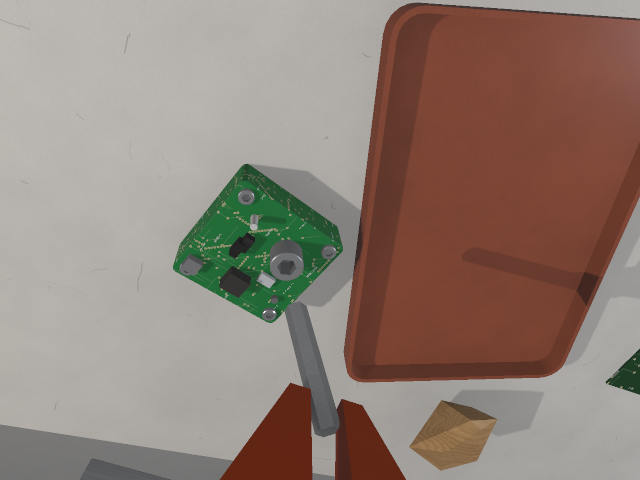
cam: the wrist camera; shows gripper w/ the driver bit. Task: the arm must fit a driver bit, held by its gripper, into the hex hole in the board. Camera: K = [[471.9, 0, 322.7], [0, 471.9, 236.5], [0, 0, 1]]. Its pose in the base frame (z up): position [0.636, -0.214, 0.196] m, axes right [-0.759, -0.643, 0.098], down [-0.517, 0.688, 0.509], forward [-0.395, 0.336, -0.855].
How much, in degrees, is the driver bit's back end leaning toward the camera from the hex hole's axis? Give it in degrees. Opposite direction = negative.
-15
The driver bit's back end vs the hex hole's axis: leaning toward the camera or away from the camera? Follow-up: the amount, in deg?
Away, 15°
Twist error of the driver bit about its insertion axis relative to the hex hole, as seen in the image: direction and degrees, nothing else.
counterclockwise 19°
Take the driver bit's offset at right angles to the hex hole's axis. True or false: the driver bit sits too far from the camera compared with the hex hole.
False
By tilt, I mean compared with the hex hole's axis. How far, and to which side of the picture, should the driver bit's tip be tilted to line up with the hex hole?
9° to the right
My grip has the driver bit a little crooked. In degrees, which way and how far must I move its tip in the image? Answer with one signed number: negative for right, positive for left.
-9°
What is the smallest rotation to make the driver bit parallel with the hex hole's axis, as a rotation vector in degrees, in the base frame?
[5, 17, 0]
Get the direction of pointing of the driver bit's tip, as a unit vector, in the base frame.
[0.29, -0.09, -0.95]
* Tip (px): (295, 307)
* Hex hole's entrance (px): (286, 267)
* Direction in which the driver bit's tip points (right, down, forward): [-0.25, -0.70, 0.67]
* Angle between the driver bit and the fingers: 28°
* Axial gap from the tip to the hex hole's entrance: 3.1 cm
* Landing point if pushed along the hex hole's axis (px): (291, 261)
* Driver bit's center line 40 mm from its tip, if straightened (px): (301, 394)
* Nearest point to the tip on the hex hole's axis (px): (289, 314)
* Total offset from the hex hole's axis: 0.4 cm
